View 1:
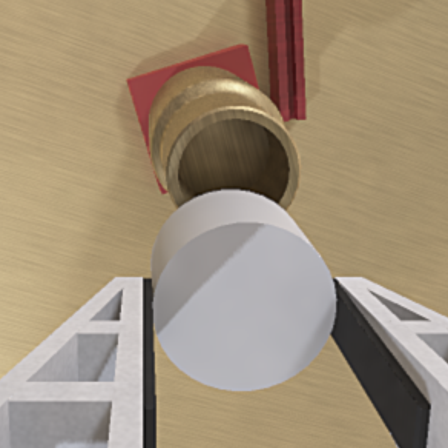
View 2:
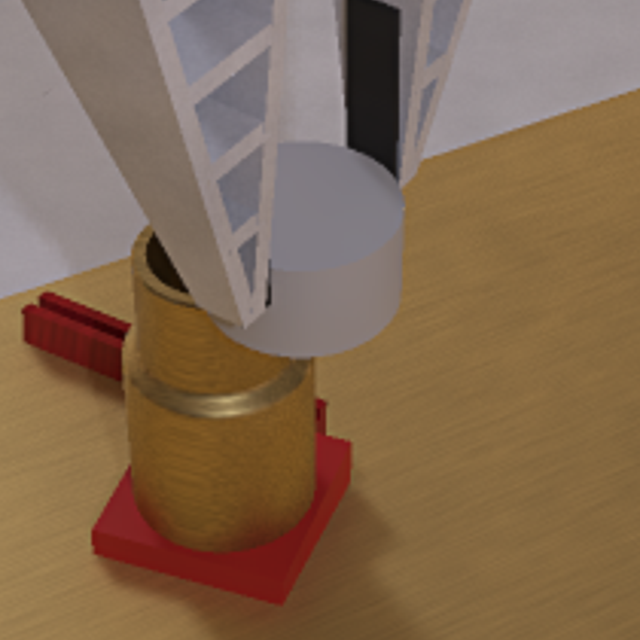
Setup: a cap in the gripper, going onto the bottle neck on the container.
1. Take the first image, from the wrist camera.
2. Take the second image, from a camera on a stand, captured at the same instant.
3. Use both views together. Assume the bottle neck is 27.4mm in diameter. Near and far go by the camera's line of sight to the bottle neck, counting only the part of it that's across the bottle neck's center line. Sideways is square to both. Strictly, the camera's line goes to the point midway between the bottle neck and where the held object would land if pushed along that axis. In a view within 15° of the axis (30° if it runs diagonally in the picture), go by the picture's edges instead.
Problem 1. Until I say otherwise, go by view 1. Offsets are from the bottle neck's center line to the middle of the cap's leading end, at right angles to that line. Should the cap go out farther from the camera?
No

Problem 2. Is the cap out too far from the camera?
Yes

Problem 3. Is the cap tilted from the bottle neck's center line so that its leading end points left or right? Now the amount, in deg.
left, 0.4 degrees

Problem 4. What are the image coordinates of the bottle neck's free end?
(233, 173)

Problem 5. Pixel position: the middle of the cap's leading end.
(228, 264)

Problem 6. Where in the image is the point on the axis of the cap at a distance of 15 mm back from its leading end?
(241, 300)

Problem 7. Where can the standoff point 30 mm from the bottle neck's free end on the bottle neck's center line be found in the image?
(266, 230)

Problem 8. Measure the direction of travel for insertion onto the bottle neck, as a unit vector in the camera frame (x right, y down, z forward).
[0.00, -0.20, 0.98]

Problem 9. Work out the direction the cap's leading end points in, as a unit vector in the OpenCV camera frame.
[-0.01, -0.20, 0.98]

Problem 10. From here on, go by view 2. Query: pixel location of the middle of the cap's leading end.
(301, 291)

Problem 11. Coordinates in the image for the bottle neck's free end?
(213, 251)

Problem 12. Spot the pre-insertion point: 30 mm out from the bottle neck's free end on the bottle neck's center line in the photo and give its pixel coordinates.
(206, 104)

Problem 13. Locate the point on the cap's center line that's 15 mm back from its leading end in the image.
(301, 218)

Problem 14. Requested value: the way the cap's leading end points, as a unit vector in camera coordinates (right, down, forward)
[0.02, 0.72, 0.69]

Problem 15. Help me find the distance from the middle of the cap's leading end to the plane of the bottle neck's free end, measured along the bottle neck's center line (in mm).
1.5 mm

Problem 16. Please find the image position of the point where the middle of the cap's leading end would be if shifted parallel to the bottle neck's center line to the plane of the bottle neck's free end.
(301, 298)

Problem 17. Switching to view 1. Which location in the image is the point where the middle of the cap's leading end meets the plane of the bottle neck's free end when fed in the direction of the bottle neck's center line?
(227, 260)

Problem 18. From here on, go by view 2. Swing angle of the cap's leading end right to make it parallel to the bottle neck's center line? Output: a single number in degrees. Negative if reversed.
+0.2
